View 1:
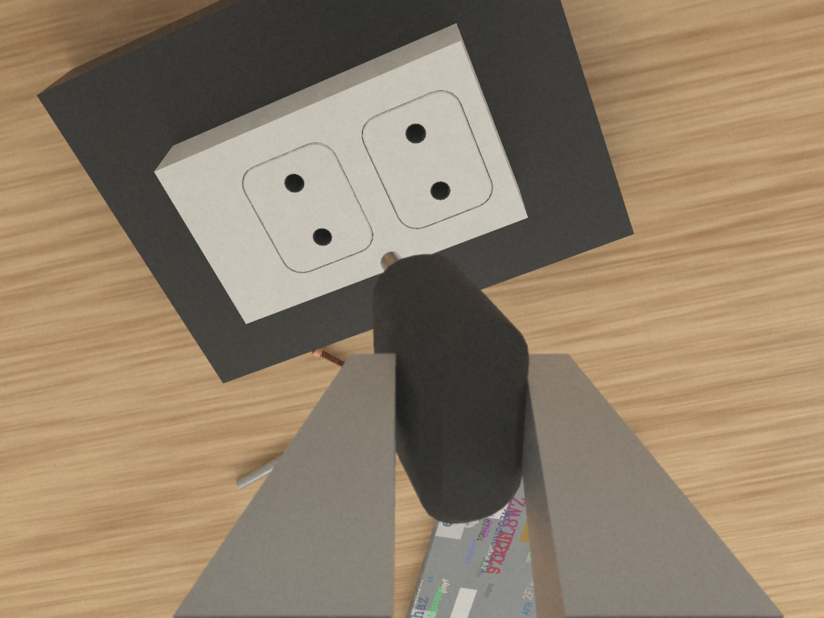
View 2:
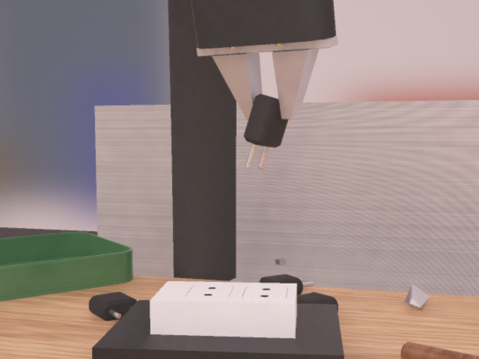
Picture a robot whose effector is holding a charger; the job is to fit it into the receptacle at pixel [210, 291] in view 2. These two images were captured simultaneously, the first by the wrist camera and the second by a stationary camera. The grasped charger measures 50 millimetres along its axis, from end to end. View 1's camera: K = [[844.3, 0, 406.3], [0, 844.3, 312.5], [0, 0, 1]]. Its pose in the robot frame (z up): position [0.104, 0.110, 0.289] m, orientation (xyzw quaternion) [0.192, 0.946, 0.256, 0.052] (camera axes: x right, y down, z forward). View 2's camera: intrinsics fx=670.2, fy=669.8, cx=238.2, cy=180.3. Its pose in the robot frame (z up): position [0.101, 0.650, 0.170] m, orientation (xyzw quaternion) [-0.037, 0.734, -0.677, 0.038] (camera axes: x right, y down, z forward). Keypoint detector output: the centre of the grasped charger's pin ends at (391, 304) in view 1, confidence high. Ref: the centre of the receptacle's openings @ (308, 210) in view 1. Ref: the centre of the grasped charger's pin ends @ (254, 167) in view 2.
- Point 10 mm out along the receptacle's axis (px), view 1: (305, 224)
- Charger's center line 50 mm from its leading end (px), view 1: (479, 436)
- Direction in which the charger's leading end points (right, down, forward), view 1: [-0.28, -0.41, 0.87]
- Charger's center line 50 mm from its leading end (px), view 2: (275, 98)
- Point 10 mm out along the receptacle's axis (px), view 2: (210, 277)
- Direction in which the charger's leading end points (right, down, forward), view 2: [-0.28, 0.95, 0.14]
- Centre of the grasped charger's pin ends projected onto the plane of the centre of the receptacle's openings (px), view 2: (254, 290)
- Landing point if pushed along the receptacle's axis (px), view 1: (396, 157)

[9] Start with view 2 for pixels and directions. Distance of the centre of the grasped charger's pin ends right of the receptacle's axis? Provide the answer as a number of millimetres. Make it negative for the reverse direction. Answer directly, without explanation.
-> 31.3

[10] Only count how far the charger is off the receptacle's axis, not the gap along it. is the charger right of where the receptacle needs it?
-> yes

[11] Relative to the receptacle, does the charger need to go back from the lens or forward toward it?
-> Forward toward the lens, 1.5 mm.

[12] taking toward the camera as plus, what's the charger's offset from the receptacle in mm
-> -1.5 mm

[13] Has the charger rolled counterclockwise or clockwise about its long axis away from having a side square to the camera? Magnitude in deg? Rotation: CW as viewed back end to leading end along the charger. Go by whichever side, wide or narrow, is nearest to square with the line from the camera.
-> Clockwise, 26°

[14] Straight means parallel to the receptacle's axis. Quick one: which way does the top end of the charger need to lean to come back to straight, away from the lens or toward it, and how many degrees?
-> Away from the lens, 4°

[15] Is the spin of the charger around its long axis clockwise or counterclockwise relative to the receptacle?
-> Clockwise

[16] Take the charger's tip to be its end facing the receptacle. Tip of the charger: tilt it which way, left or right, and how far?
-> 17° to the right

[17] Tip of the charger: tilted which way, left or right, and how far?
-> 17° to the left
